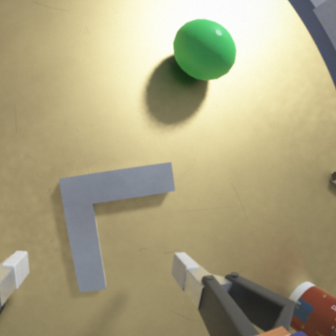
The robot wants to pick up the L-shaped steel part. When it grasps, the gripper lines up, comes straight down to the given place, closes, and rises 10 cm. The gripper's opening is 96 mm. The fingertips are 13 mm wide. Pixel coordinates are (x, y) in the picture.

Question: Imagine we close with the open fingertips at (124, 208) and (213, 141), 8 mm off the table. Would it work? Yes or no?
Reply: No
